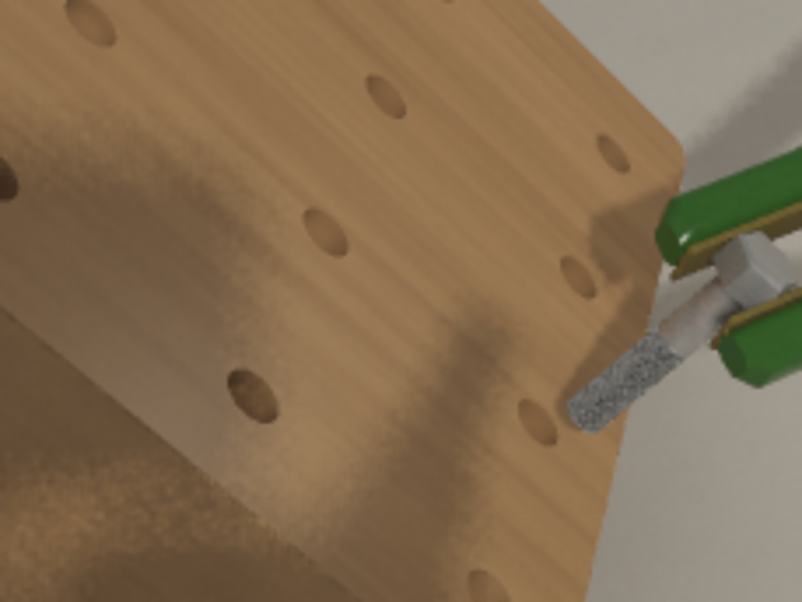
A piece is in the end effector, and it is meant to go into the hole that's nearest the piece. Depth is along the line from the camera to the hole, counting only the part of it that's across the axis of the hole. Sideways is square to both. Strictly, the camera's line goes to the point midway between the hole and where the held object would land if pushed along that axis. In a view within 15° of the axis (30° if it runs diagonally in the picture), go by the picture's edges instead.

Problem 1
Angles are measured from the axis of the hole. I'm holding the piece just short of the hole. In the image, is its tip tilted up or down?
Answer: Down
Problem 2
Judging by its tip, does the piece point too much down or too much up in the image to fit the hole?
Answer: down
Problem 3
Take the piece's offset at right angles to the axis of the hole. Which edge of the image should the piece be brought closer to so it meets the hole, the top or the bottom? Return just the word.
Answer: top
